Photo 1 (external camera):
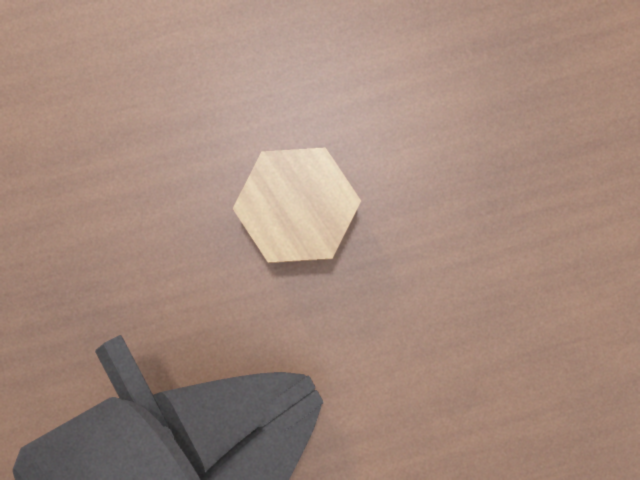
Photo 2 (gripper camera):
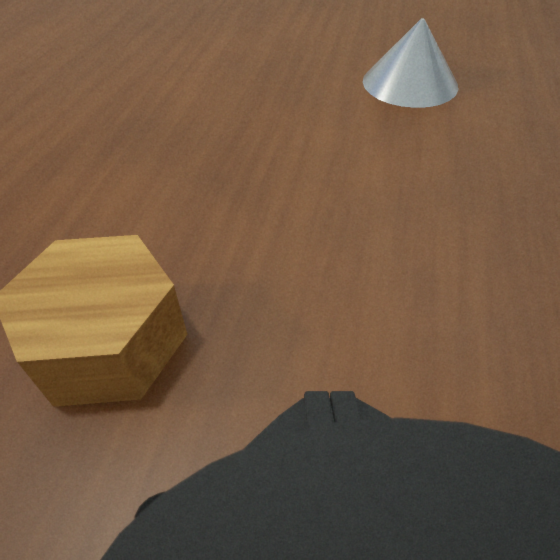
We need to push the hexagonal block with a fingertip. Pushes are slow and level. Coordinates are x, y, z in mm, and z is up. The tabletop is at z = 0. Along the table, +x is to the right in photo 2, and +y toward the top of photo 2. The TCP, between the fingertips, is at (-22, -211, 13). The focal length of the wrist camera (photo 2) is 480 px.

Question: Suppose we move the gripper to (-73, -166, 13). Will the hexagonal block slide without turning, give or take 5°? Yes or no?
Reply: No
